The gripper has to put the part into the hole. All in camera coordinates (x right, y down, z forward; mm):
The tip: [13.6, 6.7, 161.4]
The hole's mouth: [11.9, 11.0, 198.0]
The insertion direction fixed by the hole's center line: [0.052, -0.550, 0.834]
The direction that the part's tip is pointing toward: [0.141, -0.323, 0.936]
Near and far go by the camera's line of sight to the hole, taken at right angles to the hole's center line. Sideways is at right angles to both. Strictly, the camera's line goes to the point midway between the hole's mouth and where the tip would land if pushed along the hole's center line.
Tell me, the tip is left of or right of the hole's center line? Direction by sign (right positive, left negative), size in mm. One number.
4.3
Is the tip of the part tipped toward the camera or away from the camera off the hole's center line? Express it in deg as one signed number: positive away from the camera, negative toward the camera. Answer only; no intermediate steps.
15
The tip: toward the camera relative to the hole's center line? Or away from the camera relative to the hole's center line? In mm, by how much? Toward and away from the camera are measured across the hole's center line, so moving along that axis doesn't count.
toward, 23.5 mm
